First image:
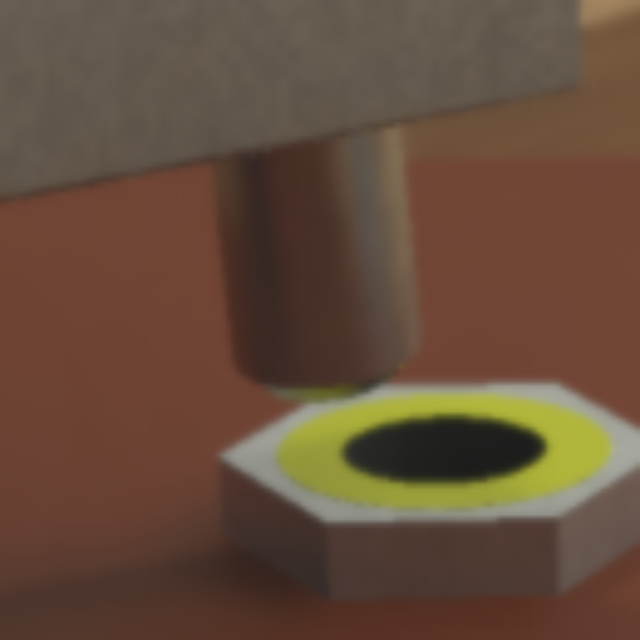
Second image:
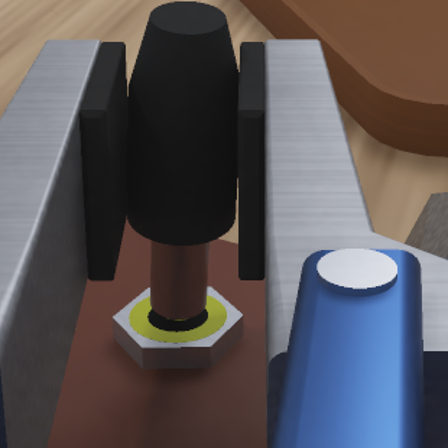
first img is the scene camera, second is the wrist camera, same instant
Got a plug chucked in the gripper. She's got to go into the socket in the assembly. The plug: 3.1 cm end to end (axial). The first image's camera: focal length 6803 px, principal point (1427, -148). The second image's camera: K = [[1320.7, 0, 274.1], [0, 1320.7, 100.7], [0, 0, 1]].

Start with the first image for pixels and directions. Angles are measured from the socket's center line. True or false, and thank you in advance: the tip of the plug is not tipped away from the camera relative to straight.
False
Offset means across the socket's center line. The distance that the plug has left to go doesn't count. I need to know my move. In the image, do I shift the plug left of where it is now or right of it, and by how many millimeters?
Right of it, 3.3 mm
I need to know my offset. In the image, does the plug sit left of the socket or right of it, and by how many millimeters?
Left of it, 3.3 mm
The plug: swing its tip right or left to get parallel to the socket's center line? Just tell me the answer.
Left
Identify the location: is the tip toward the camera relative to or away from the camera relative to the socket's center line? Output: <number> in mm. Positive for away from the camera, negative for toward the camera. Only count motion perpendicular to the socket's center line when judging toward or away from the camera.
-2.0
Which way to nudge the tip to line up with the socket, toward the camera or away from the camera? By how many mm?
Away, 2.0 mm
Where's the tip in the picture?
(329, 373)
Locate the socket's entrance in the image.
(444, 450)
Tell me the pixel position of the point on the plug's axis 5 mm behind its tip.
(312, 217)
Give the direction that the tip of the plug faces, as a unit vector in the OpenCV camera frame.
[0.04, 0.93, 0.37]
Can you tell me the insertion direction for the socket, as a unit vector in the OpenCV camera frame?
[-0.02, 0.96, 0.26]
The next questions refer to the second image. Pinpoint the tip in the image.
(178, 308)
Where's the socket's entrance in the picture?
(178, 316)
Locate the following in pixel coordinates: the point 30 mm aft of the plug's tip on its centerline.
(187, 30)
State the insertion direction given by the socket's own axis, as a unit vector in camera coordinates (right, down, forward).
[0.00, 0.93, 0.38]
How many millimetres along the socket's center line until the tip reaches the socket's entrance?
3.3 mm
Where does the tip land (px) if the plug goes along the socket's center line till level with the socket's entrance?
(178, 336)
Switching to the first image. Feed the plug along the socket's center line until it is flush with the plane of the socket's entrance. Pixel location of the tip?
(331, 478)
